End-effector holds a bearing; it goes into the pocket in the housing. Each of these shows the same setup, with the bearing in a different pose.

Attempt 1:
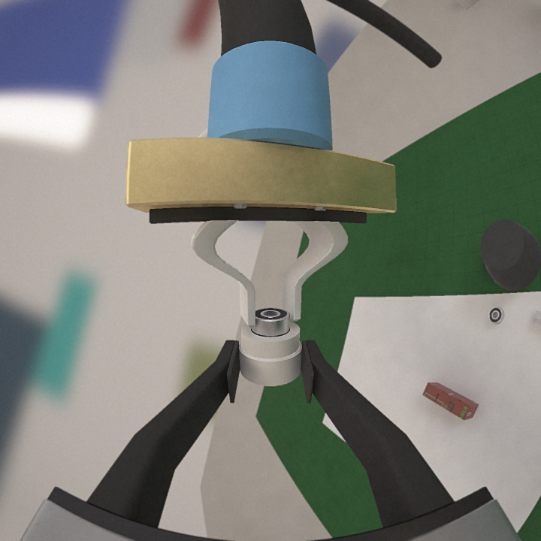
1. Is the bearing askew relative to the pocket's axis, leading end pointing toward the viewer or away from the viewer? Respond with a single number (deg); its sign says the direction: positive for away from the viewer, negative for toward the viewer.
0

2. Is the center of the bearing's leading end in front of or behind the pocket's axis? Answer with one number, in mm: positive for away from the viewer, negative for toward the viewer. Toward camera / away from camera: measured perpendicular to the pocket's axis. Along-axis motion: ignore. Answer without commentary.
0.0

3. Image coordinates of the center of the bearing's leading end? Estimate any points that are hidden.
[270, 327]

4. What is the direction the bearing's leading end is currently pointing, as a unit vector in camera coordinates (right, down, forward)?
[0.00, 0.98, 0.18]

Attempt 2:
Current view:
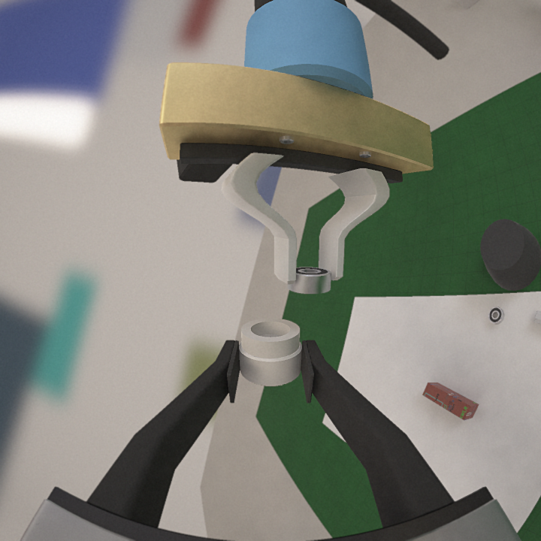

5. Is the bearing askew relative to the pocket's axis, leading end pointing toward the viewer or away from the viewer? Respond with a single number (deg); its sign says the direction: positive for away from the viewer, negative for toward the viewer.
1

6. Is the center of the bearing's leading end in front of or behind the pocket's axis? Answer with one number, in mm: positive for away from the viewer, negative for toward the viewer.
-8.1

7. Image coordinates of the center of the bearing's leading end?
[308, 287]

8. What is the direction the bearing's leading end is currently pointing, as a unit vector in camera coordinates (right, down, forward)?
[0.00, 0.98, 0.19]

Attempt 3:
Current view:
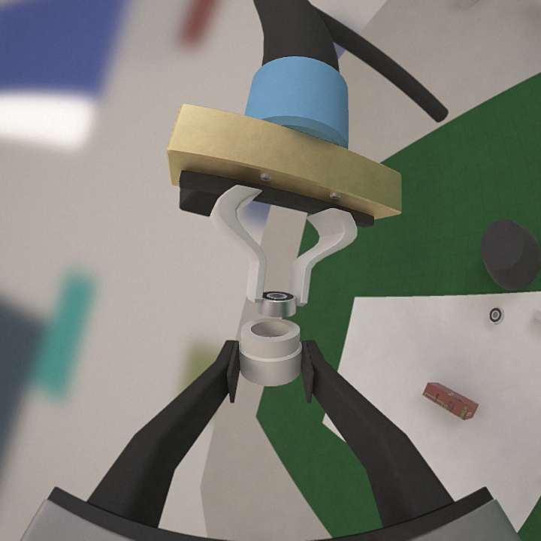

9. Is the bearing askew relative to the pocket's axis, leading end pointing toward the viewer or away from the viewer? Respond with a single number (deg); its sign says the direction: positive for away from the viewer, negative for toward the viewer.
-1

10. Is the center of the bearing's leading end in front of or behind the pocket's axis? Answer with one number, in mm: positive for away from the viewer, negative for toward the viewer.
-0.1

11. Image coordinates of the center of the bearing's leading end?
[276, 310]

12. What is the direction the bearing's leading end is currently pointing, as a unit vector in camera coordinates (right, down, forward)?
[-0.05, 0.98, 0.17]

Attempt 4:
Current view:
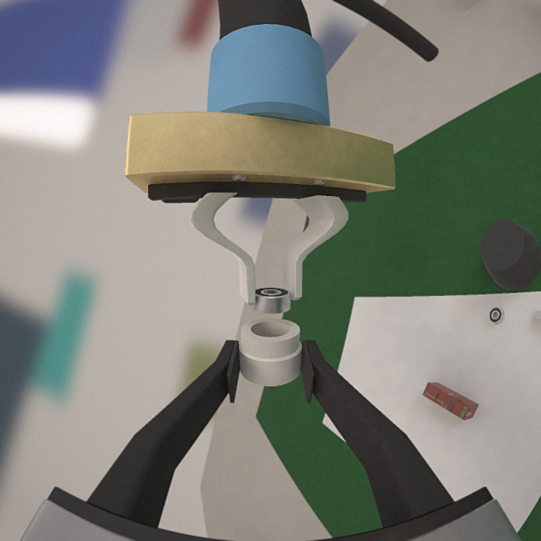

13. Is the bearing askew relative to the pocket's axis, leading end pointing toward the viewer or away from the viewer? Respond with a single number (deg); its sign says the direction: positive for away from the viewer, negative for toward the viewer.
0

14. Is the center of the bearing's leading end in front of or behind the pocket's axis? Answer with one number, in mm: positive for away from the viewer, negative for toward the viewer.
-0.2

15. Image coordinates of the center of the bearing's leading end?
[270, 307]

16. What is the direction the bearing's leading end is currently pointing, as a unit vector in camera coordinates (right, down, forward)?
[-0.02, 0.98, 0.17]
